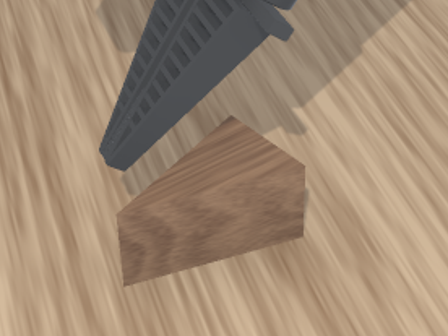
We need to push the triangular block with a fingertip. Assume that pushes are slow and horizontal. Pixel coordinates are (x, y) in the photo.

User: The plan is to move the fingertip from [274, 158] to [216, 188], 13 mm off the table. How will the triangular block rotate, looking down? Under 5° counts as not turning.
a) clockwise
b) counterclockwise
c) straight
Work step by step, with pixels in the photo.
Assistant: In the photo, it goes mostly left.
The center of mass is at [220, 199]. Projected to the push's height, it's at [220, 212].
The push's line passes above the center of mass.
Pushing left, above the center of mass, turns it counterclockwise.
Answer: b
